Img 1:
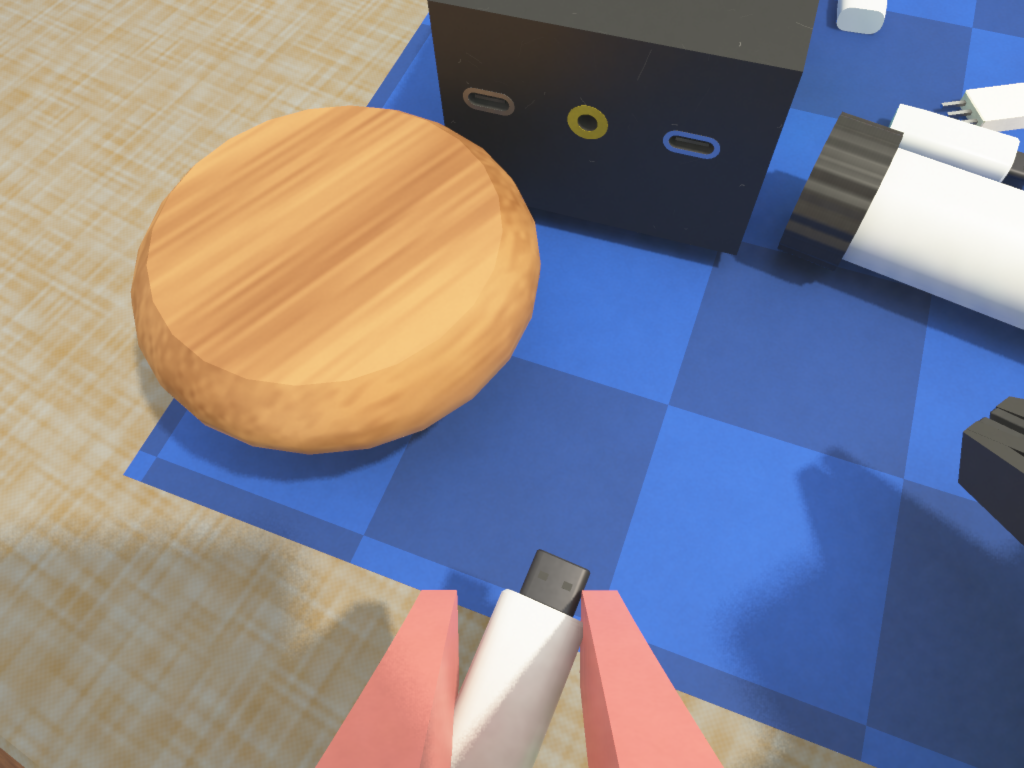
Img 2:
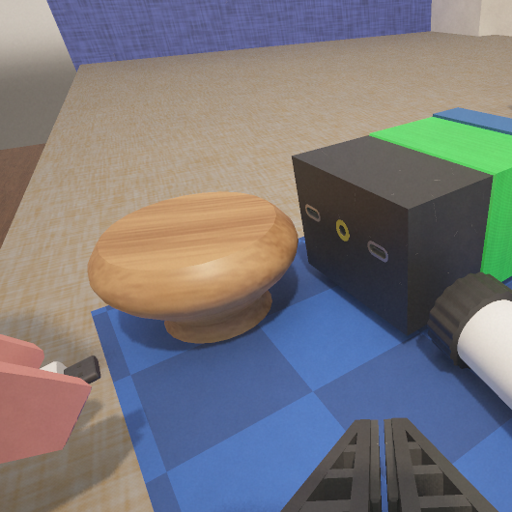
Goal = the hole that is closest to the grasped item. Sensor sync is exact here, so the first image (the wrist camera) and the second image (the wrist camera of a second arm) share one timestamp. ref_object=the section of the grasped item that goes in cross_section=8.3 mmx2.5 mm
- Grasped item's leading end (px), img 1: (564, 560)
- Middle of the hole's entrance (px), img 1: (691, 144)
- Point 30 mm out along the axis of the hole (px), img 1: (655, 260)
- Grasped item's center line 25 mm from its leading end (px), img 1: (493, 734)
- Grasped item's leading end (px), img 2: (97, 366)
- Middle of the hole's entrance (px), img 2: (377, 251)
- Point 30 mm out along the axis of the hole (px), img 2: (303, 284)
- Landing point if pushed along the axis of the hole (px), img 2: (377, 244)
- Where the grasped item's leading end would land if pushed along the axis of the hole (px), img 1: (694, 134)
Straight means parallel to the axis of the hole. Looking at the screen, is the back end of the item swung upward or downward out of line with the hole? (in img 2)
downward
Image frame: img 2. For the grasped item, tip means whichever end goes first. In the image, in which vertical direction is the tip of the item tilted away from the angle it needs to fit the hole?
Up
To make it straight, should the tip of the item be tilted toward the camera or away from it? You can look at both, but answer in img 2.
The tip should be tilted 10° away from the camera.
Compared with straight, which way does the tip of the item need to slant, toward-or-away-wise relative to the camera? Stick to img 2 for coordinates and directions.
Away from the camera
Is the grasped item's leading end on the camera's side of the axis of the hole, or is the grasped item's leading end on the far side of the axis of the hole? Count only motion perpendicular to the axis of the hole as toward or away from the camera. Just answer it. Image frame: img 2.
Camera's side
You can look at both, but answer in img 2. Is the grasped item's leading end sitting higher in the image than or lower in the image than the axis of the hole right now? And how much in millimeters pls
Higher, 2.1 mm
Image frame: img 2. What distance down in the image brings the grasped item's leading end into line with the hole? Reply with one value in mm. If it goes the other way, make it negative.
2.1
